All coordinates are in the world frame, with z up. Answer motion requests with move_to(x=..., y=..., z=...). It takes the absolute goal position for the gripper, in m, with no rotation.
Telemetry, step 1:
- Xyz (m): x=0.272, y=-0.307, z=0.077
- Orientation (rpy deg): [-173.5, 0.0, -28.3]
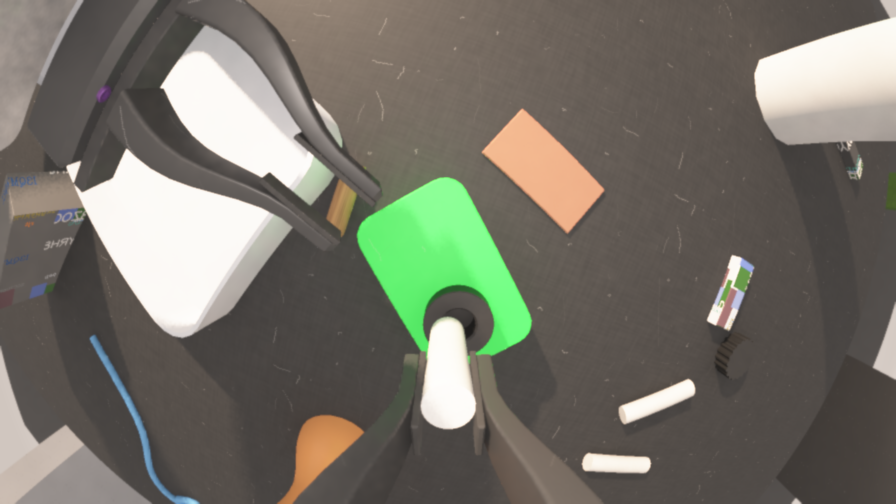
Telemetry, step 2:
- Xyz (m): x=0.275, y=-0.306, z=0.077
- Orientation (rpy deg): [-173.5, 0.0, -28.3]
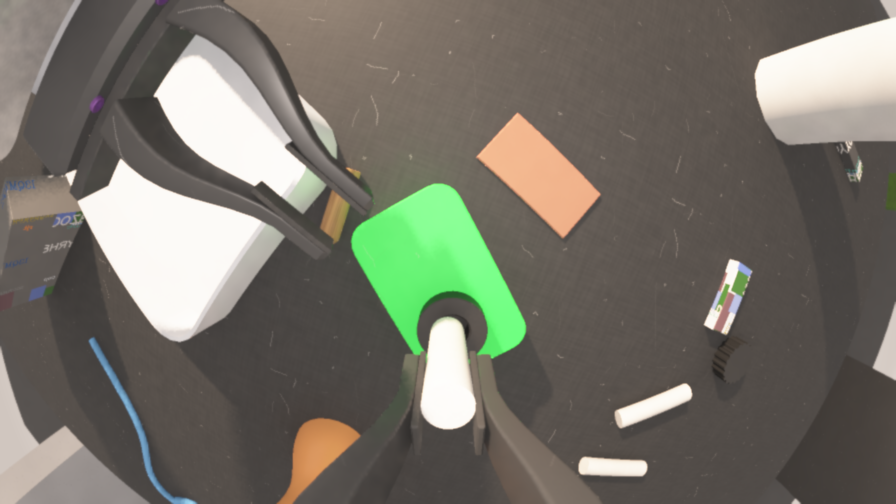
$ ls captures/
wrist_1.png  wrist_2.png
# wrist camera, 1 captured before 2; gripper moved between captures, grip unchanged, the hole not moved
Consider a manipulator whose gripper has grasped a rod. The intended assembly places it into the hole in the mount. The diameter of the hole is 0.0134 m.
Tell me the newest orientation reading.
[-173.5, 0.0, -28.3]
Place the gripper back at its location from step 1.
move_to(x=0.272, y=-0.307, z=0.077)
